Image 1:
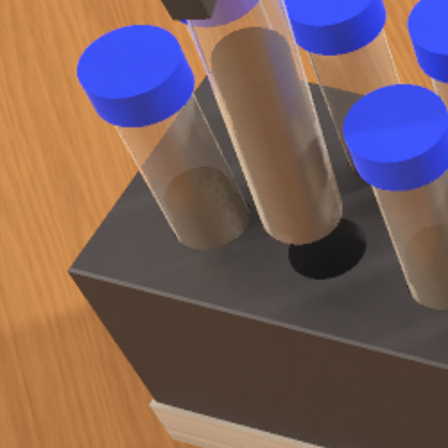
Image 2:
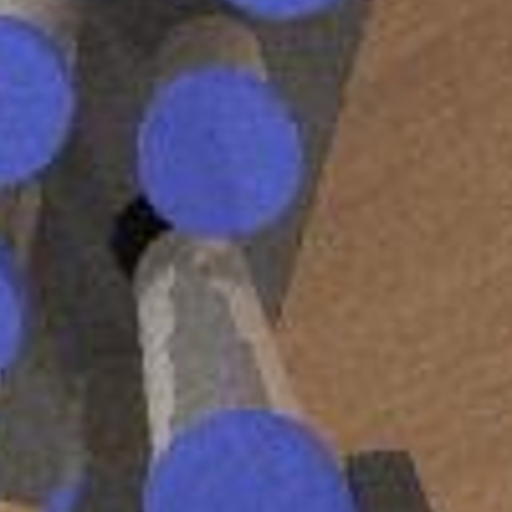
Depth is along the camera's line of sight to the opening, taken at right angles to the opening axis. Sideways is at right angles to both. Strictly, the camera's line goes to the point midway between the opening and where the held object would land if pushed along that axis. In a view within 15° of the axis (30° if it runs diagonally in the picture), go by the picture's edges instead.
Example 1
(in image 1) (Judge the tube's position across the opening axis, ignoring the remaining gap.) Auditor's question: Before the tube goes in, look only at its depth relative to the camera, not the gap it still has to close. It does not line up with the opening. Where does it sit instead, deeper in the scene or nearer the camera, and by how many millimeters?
Nearer the camera, 3.5 mm
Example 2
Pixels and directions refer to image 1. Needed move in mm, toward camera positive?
-3.5 mm
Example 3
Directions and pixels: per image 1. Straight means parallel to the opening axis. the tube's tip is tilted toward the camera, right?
no
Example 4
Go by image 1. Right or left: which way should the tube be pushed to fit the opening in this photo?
It should be pushed to the right.
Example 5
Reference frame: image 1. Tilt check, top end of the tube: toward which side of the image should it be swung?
Left
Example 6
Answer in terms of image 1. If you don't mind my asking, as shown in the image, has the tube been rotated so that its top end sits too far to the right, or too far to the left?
Its top end sits 3° too far to the right.
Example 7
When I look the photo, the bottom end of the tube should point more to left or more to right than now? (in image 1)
right
